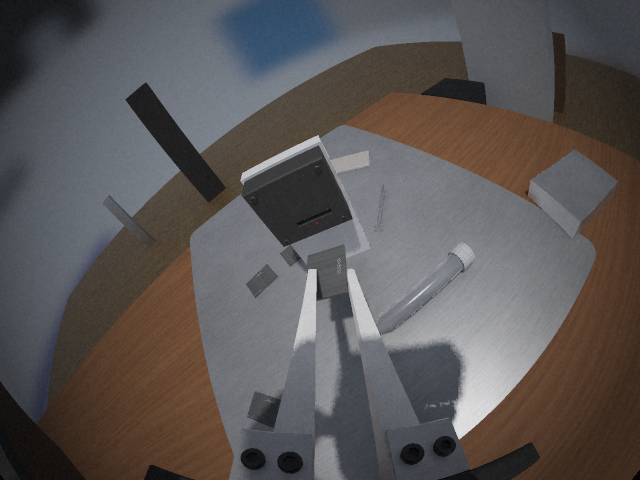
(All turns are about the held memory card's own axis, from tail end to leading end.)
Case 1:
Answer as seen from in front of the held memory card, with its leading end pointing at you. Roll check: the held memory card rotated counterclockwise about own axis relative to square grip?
No
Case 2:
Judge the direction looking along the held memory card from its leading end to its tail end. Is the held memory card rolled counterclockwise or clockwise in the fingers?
Clockwise
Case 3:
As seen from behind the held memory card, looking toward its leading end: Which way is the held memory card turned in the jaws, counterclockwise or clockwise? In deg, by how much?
Counterclockwise, 27 deg
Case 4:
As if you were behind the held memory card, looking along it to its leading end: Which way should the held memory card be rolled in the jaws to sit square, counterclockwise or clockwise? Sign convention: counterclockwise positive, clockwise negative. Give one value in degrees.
-27
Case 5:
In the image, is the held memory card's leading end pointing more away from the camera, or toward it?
Away
